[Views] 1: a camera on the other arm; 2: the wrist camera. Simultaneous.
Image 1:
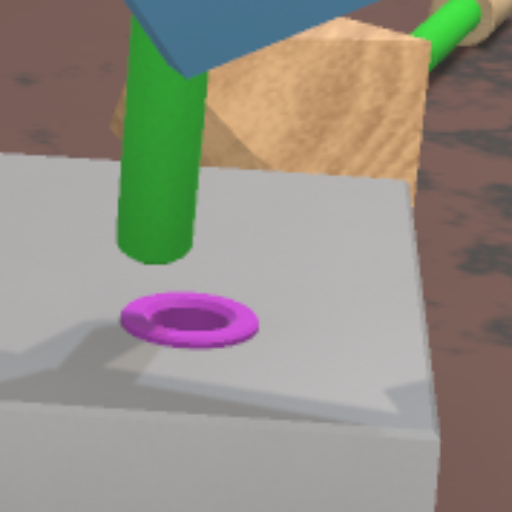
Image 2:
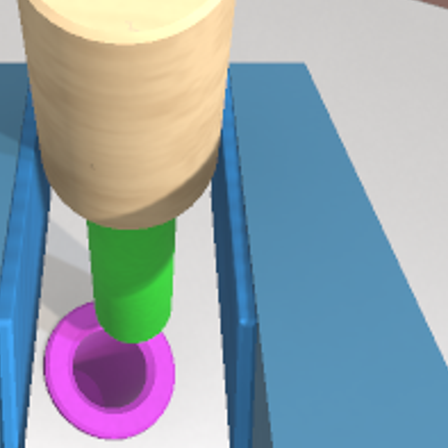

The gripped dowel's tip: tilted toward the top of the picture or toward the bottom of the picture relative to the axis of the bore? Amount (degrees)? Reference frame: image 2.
0°

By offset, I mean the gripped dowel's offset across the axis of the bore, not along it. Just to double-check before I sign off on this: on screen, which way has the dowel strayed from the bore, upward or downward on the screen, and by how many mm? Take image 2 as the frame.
Upward, 4 mm

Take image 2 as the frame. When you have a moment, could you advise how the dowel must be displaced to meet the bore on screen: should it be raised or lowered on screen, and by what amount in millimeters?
Lowered, 4 mm
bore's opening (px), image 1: (190,314)
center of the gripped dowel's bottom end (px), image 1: (153,246)
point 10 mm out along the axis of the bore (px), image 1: (195,227)
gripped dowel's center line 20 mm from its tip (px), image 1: (166,90)
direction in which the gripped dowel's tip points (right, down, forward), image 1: [-0.08, 0.82, 0.57]
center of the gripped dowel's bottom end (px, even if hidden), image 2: (133,307)
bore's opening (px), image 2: (112,366)
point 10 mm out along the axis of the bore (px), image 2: (140,341)
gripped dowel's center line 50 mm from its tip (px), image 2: (129,107)
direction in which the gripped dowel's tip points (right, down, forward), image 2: [0.00, 0.54, 0.84]
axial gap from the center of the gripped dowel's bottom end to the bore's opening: 8 mm
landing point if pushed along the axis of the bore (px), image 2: (112,327)
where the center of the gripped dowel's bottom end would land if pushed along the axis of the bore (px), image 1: (150,313)

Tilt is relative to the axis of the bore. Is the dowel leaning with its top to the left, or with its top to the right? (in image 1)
Top to the right

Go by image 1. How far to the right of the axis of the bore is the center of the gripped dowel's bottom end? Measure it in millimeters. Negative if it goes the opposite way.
-4
